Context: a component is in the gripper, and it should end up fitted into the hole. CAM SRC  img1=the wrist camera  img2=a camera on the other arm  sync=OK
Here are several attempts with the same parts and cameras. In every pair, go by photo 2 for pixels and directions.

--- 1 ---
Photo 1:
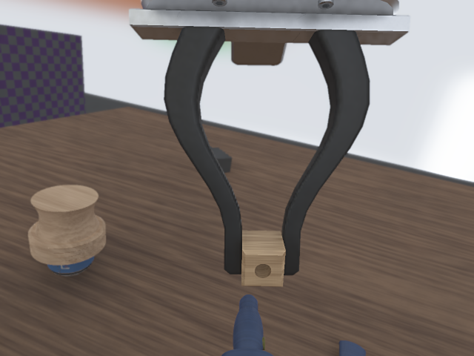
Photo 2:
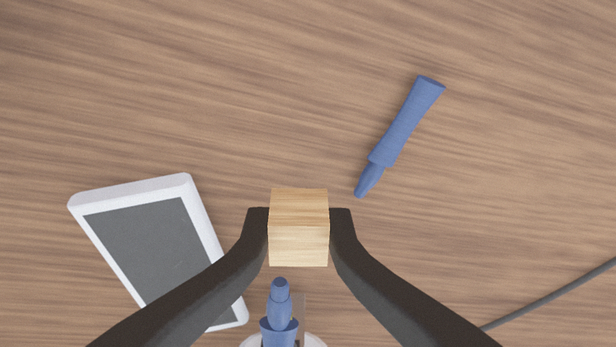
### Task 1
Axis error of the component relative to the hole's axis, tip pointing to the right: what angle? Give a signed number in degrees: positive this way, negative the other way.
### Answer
1.9
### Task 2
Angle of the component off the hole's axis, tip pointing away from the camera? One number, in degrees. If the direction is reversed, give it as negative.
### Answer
-0.3

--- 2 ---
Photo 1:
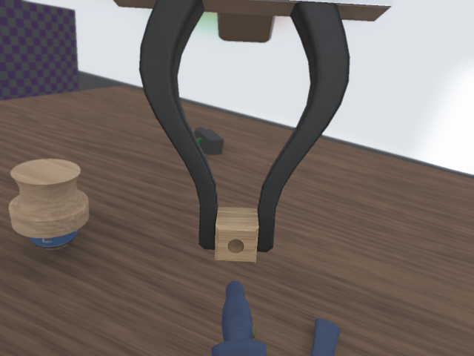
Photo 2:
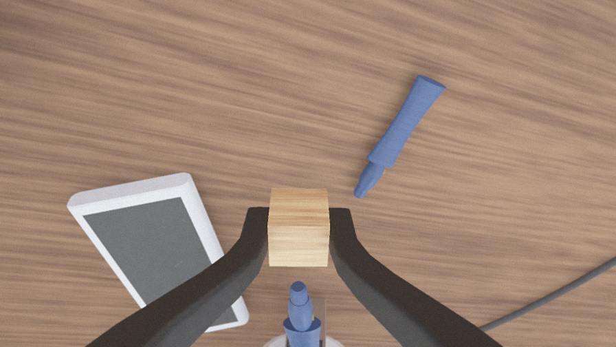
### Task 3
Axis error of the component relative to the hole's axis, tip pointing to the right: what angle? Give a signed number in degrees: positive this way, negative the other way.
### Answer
-4.4
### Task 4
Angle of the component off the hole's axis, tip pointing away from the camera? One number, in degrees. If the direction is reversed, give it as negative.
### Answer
-2.9
